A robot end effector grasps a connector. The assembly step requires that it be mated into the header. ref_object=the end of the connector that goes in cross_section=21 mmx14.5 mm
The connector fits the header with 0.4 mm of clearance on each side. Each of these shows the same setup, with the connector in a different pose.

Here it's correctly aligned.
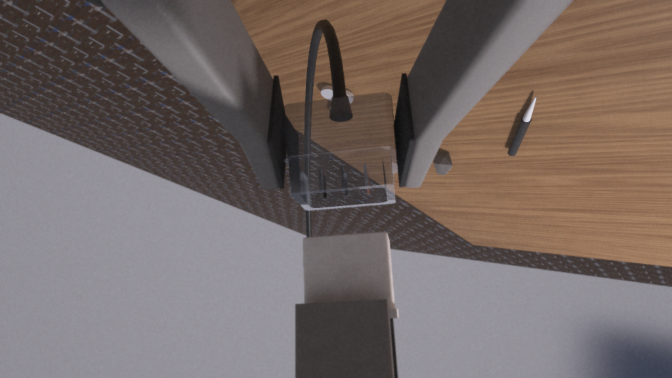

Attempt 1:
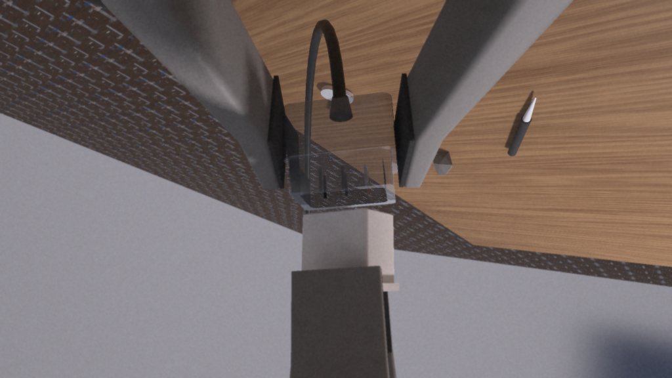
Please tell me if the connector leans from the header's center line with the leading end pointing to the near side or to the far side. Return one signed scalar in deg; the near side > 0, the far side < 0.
5
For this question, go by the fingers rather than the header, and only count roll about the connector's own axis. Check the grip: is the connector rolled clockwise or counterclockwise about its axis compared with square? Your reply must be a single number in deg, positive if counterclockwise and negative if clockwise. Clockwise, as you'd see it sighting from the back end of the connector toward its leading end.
27
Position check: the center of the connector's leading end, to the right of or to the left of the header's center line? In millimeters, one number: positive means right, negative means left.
0.4
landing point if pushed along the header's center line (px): (347, 201)
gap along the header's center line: 3.6 mm

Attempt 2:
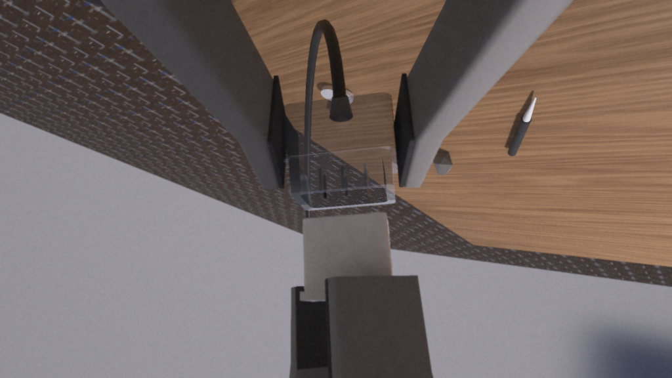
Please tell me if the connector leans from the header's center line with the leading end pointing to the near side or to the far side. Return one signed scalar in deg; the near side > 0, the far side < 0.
0
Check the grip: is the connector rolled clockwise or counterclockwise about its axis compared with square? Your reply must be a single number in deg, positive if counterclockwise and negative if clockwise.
31
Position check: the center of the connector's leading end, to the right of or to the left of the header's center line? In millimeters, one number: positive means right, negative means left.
0.1
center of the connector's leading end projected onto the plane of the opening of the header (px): (345, 198)
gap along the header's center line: 5.9 mm

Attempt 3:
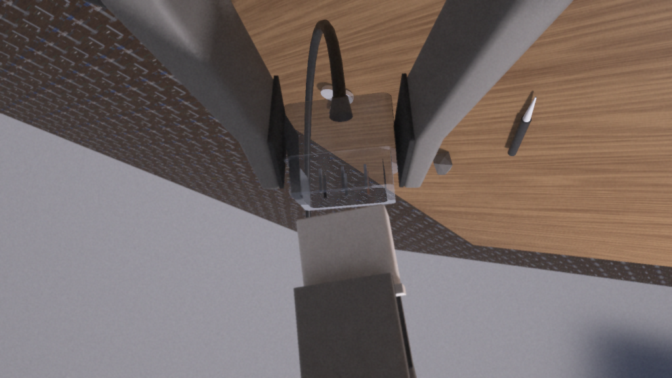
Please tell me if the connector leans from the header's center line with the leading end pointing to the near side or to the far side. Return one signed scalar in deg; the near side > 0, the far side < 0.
-1
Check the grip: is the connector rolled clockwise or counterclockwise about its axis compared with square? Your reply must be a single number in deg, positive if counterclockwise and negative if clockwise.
0
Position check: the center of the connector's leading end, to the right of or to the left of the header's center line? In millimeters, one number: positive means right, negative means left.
-0.6
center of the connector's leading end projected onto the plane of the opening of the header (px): (342, 191)
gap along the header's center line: 6.8 mm
